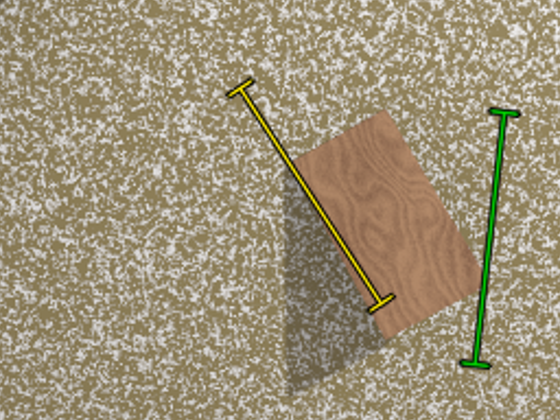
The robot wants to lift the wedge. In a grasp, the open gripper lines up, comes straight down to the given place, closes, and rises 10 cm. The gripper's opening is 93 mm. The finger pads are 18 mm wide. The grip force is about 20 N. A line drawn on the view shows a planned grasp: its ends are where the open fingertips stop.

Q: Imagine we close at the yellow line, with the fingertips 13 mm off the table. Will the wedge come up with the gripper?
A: No.
